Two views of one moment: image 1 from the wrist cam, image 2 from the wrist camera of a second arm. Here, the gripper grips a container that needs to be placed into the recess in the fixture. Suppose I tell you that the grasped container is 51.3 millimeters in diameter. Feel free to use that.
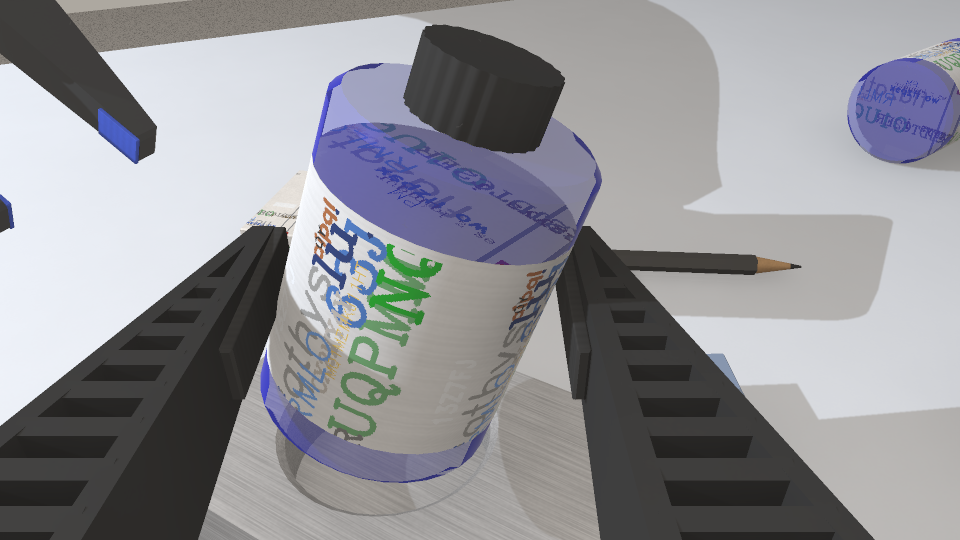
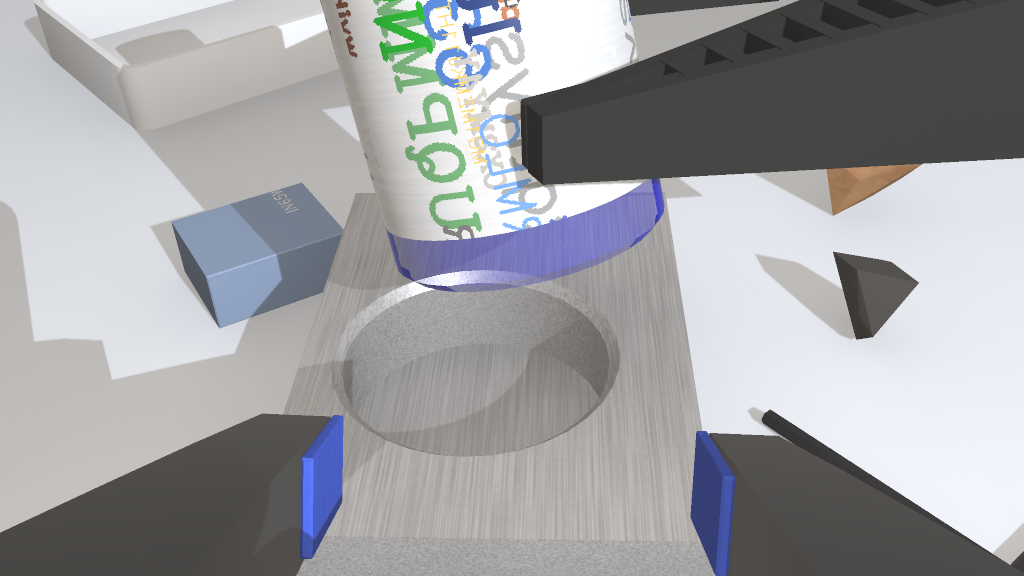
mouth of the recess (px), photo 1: [388, 423]
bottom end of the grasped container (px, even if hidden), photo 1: [376, 397]
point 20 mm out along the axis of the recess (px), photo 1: [382, 364]
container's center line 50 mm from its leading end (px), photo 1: [441, 207]
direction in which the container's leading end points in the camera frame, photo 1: [-0.32, 0.81, 0.49]
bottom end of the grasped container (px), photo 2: [531, 240]
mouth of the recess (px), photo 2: [475, 352]
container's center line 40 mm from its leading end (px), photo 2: [481, 27]
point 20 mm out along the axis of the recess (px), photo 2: [470, 269]
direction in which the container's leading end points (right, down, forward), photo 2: [0.22, 0.91, 0.35]
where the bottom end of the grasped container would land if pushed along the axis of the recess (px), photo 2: [532, 331]
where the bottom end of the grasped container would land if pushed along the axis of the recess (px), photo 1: [383, 463]
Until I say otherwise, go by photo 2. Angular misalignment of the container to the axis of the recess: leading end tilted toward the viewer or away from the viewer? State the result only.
toward
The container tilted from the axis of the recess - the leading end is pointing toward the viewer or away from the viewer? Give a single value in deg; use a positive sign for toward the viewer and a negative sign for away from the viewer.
16
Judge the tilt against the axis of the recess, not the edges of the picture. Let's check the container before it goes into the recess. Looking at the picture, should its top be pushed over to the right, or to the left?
Right
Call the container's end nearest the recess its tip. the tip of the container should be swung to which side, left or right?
left
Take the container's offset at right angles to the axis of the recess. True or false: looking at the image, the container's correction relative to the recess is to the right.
False
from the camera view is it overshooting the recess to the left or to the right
to the right
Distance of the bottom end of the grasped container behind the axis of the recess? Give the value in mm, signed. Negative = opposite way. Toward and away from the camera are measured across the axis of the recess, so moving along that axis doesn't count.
5.9
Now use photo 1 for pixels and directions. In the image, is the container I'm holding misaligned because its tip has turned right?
No
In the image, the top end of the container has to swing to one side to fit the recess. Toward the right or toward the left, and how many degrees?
Toward the left, 19°
